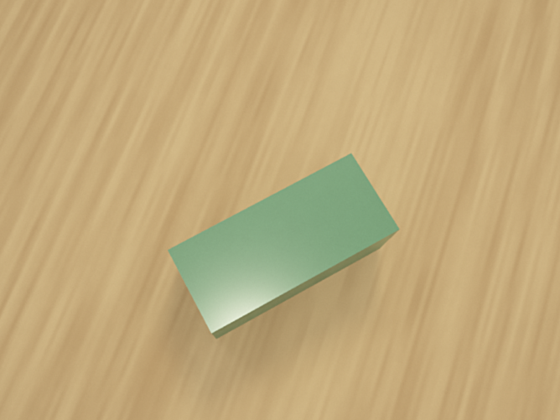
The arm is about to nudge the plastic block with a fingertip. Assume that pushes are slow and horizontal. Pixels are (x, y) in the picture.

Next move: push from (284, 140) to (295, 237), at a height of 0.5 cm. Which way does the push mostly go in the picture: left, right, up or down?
down

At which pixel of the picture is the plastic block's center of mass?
(281, 249)

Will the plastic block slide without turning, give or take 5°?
No.
